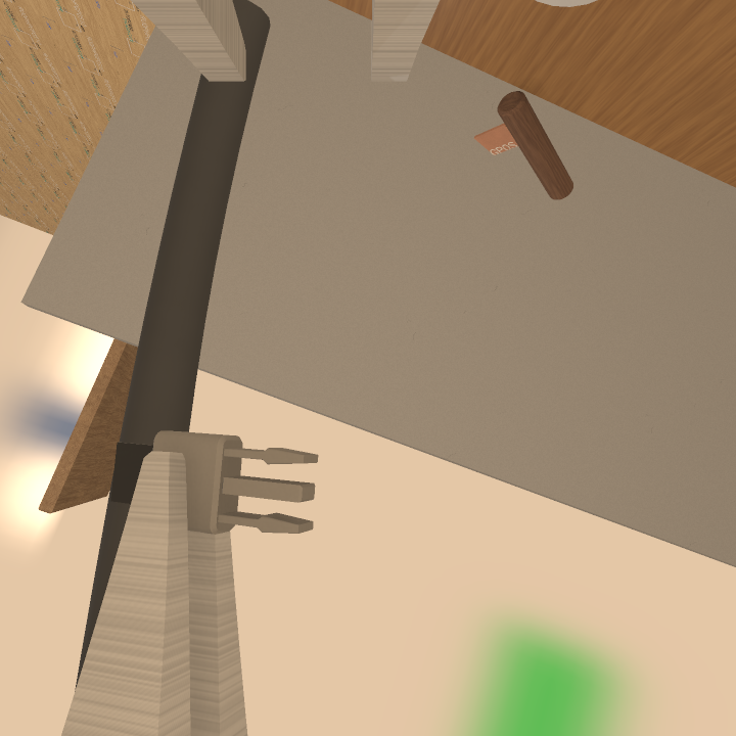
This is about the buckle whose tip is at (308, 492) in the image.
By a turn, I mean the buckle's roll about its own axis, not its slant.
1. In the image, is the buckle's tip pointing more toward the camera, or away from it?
Toward
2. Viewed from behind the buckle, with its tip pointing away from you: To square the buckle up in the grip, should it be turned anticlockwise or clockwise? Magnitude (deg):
5° anticlockwise
